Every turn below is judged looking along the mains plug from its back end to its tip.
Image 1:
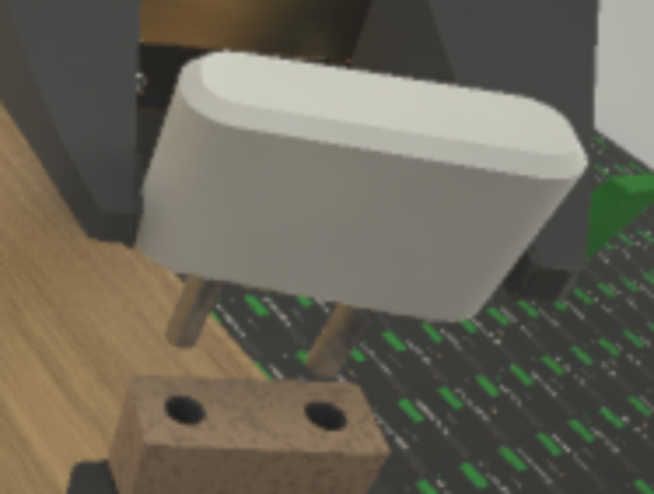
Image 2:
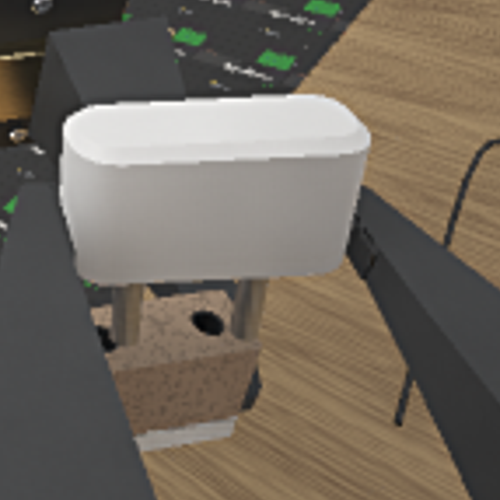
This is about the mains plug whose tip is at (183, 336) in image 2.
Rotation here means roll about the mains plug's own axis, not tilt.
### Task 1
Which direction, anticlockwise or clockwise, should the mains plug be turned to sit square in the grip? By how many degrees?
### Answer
Anticlockwise, 0.3°
